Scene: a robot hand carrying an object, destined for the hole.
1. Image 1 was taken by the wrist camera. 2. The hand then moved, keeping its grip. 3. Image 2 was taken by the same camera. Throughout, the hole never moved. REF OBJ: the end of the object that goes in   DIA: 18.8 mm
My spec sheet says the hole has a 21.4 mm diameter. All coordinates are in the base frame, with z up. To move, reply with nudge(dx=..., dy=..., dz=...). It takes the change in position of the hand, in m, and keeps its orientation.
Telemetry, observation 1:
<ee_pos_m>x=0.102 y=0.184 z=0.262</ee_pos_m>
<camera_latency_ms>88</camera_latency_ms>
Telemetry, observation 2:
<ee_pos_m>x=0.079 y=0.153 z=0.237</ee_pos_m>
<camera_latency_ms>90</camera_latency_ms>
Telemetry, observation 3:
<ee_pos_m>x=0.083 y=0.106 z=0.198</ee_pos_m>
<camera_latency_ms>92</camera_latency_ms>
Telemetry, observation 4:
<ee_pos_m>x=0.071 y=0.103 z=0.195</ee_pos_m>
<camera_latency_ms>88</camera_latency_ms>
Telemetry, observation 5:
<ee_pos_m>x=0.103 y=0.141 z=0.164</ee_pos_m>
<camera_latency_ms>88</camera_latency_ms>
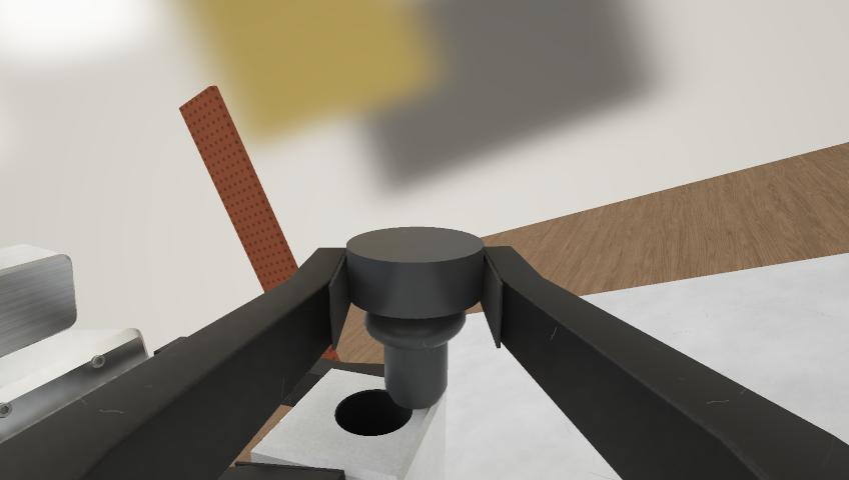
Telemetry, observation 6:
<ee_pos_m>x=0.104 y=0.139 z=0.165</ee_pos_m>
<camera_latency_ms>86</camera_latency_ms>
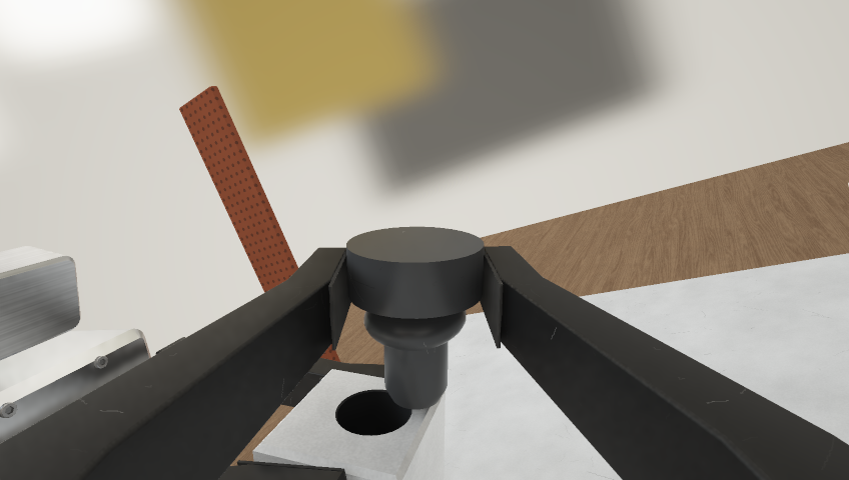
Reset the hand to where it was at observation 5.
nudge(dx=-0.001, dy=0.002, dz=-0.001)
